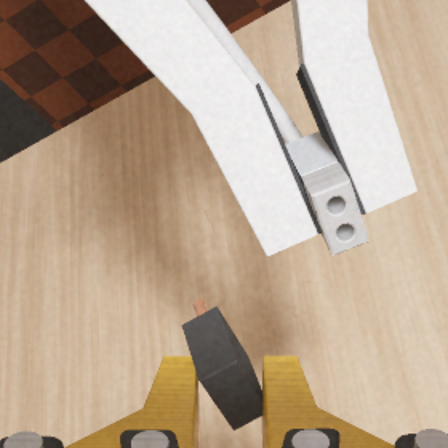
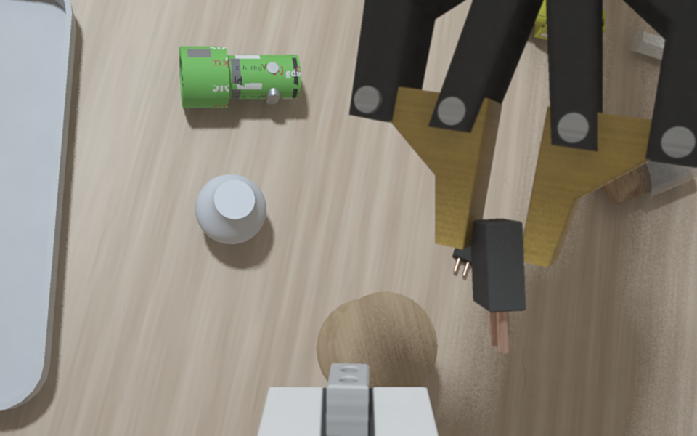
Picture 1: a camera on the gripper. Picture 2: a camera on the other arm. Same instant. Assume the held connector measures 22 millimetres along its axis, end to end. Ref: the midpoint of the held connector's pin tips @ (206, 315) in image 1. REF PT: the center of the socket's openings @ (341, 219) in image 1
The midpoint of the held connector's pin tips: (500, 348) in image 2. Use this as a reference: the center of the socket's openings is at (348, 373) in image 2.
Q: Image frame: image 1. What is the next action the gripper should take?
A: Swing the held connector's back end 4° to the left and 4° nearer to the camera, pivoting on its tip. Twist it 6° clockwise, as seen from its back end. Shift the held connector 25.5 mm to the right and 5.9 mm nearer to the camera. Then slide it straight in.

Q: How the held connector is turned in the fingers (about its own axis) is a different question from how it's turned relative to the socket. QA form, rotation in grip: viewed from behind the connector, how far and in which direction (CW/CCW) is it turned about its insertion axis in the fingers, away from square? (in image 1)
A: 26° CCW

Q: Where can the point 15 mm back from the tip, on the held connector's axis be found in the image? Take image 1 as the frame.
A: (225, 369)

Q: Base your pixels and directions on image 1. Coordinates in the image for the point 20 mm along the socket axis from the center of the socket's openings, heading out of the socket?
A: (374, 278)

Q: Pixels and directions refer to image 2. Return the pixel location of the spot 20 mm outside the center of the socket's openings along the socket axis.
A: (351, 254)

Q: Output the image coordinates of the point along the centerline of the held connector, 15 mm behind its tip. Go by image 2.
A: (496, 261)

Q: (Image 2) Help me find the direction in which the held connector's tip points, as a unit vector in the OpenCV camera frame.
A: [0.05, 1.00, 0.05]

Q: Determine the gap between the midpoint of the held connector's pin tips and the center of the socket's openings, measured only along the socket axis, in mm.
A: 3.4 mm

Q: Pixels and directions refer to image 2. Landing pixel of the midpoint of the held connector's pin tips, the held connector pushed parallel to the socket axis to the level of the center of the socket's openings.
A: (499, 367)

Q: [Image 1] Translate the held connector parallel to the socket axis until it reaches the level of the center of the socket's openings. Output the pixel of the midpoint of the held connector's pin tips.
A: (204, 304)
